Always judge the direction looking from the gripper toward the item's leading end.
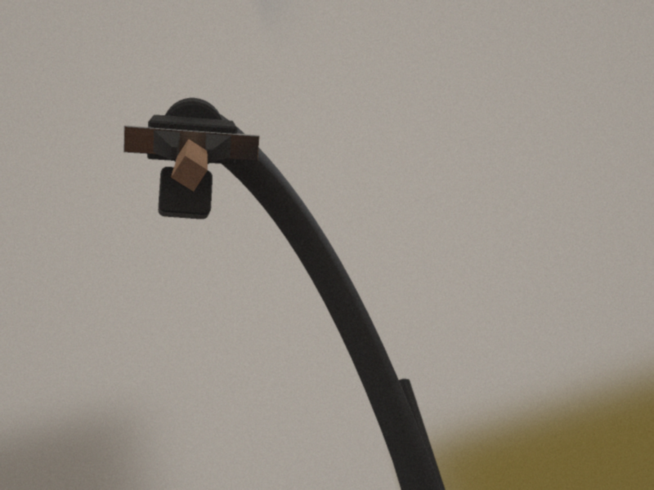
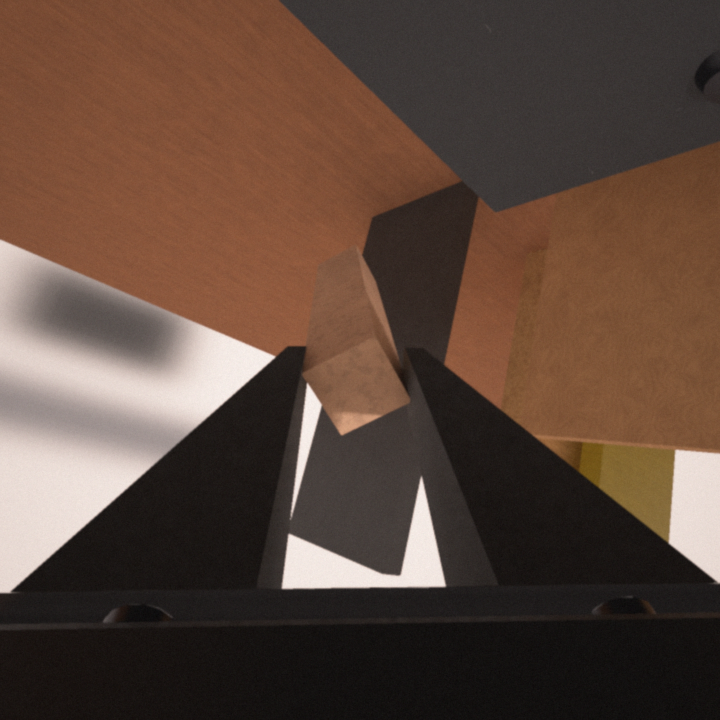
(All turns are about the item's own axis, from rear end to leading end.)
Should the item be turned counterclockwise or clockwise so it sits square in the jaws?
Clockwise
